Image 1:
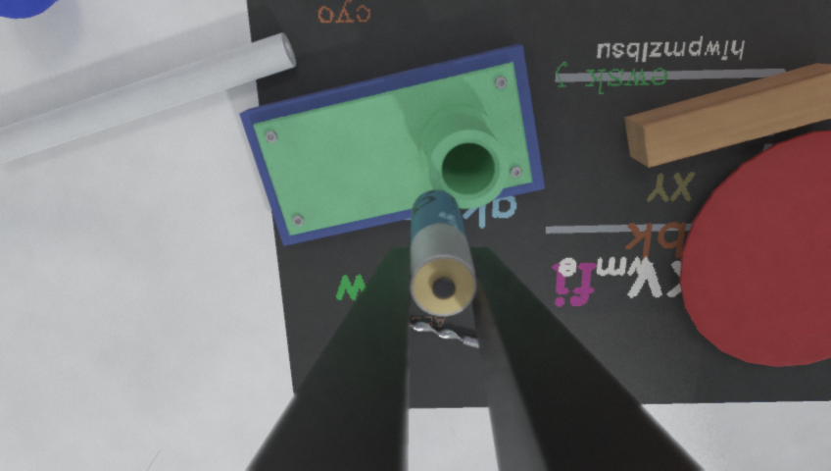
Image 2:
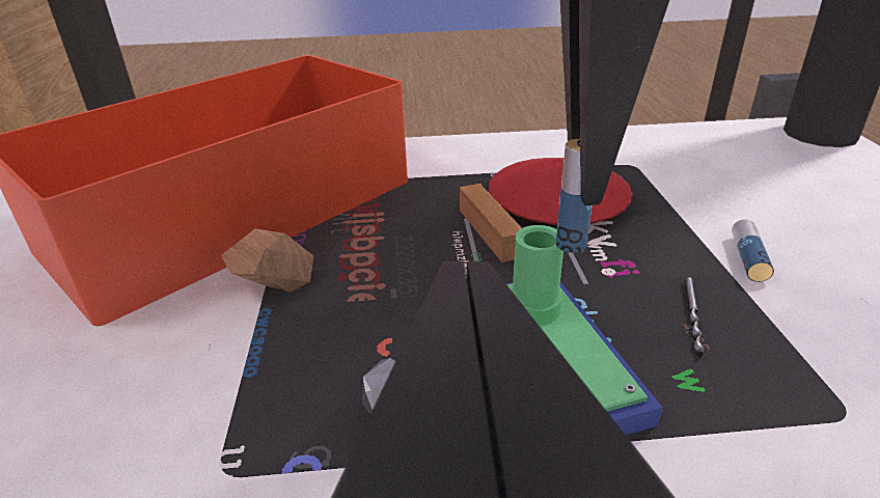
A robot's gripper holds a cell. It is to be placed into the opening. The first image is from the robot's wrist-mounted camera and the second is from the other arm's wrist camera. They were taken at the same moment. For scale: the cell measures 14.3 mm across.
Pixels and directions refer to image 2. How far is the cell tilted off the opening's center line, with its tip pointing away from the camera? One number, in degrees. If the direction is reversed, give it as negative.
0
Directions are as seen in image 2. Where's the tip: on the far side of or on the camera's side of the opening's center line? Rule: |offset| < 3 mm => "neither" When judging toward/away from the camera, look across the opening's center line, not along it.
camera's side
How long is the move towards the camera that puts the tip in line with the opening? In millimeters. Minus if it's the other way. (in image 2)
-6
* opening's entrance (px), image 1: (468,170)
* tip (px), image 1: (435,212)
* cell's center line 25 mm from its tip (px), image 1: (438,243)
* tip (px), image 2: (571,244)
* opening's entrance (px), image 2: (539,237)
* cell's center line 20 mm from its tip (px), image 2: (575,207)
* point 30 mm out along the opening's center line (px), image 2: (544,181)
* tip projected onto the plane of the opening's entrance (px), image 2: (570,246)
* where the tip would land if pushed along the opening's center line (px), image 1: (435,211)
